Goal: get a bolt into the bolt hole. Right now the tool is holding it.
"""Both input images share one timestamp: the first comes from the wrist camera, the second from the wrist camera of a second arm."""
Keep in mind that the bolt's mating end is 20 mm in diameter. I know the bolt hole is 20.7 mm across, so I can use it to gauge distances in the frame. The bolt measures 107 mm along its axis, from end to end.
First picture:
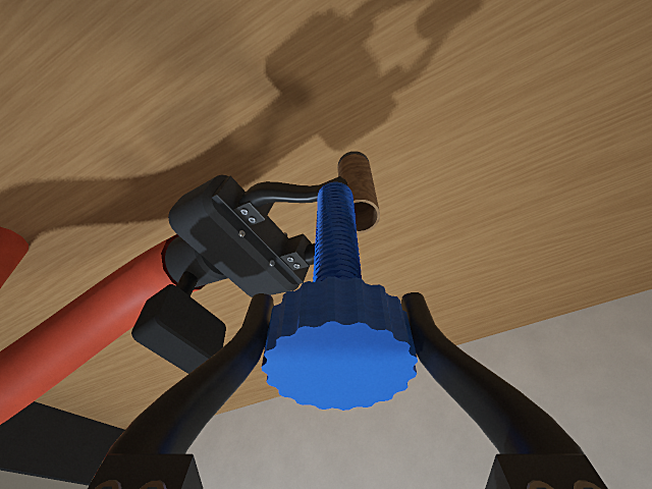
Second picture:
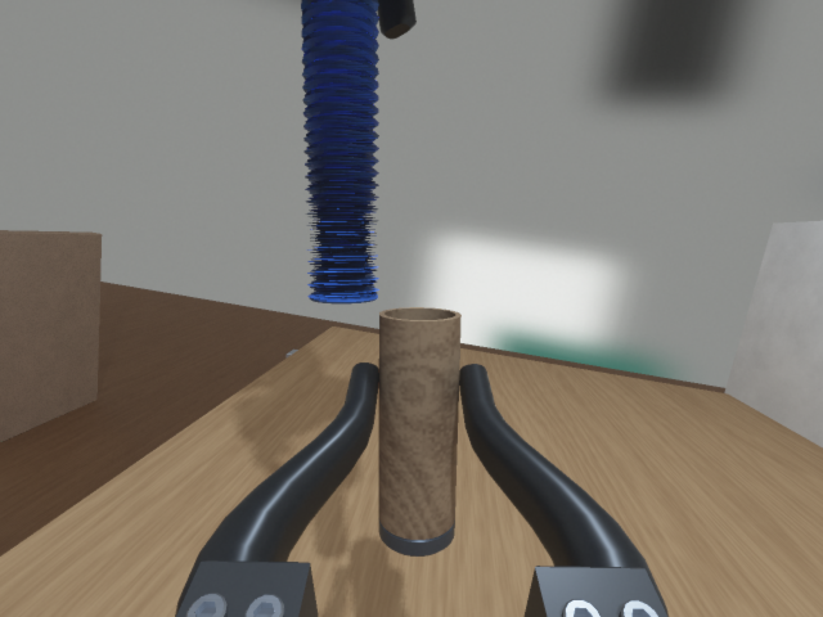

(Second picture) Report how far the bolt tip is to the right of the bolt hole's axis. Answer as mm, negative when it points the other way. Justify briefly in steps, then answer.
Leading end at [343, 299], bolt hole at [420, 313]
Gap along the axis ≈ 4.5 mm
Pushed straight in, it lands at [344, 314]
Its miss has a component of 76.0 px to the left
Scale that way ≈ 3.49 px/mm
Offset = 76.0 / 3.49 = 21.8 mm
So: -21.8
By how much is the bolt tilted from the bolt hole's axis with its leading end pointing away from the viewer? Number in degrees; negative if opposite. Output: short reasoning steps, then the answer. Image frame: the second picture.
If it were straight, the bolt would be seen about 82° from end-on
It's seen about 82° from end-on
Its rear end leans 82 - 82 = 0°
So: 0
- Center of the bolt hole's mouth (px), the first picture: [359, 216]
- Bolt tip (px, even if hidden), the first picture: [335, 197]
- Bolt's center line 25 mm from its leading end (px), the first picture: [335, 222]
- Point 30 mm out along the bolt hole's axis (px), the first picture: [363, 248]
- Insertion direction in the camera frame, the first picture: [0.01, -0.61, 0.79]
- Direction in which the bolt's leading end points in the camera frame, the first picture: [0.01, -0.61, 0.79]
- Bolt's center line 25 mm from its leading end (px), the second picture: [342, 208]
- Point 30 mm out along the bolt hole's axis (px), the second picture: [421, 208]
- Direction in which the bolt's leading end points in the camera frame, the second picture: [-0.01, 0.99, 0.16]
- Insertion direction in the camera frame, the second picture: [-0.01, 0.99, 0.16]
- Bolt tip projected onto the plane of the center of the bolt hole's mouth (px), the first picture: [335, 193]
